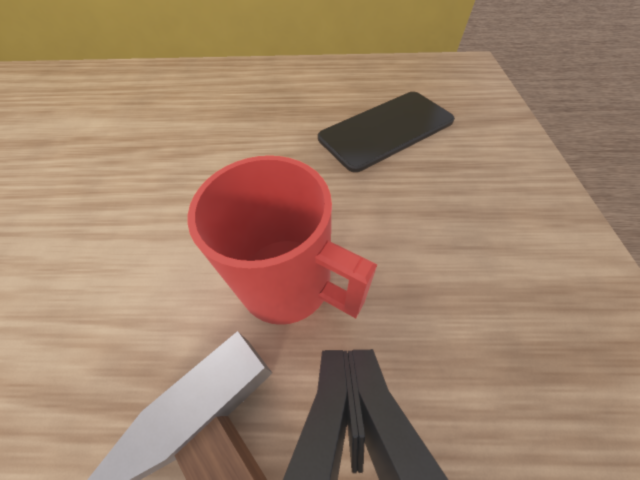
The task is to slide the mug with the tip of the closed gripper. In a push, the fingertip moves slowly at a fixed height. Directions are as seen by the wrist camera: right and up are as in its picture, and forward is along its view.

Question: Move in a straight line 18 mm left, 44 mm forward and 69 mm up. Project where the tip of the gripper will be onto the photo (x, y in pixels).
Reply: (311, 225)

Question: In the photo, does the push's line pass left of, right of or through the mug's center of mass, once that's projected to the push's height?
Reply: Right of it

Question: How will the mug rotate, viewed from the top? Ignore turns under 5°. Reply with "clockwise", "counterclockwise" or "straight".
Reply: counterclockwise

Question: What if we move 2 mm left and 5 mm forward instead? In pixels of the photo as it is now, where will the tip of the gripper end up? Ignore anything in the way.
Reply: (342, 360)
